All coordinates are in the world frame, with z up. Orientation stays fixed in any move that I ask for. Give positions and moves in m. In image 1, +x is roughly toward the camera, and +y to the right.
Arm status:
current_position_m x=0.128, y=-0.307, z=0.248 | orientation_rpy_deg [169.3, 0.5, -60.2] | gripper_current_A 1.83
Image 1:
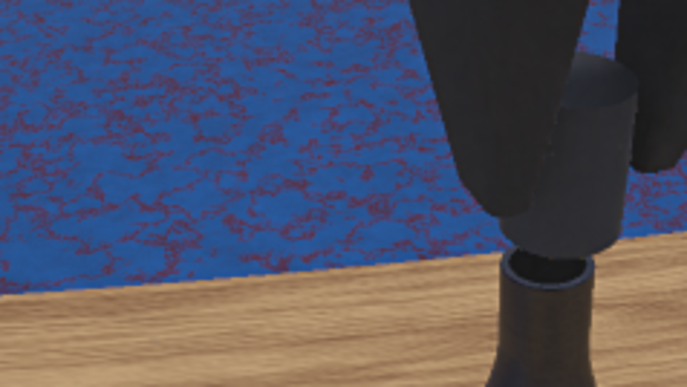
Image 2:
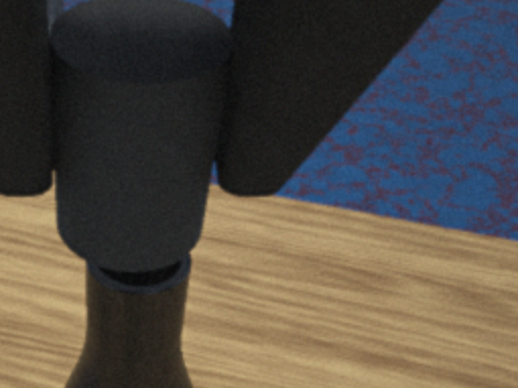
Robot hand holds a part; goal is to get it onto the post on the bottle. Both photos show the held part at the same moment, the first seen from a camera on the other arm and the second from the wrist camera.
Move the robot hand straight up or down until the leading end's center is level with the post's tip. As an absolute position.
x=0.128, y=-0.307, z=0.237
